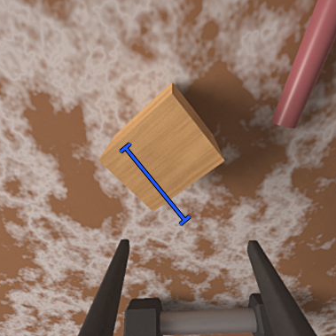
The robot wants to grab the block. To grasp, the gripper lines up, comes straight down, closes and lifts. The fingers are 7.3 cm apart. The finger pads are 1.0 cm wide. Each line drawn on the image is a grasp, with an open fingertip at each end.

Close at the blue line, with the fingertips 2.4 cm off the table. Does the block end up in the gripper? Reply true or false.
false
